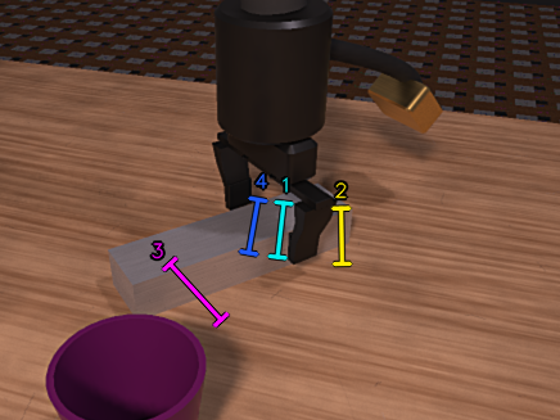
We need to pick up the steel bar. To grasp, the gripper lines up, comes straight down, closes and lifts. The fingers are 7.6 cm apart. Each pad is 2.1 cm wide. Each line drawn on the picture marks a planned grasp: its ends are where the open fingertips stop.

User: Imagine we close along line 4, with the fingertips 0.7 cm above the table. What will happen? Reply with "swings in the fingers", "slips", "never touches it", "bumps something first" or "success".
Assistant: bumps something first
